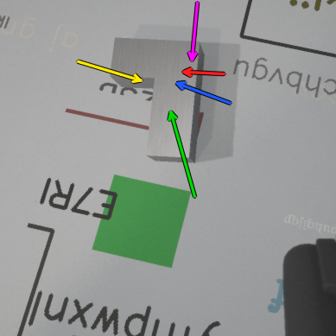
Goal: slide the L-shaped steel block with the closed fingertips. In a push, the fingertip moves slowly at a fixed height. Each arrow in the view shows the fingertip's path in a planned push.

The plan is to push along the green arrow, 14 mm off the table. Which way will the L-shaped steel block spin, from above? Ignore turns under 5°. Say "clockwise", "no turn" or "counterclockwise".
no turn
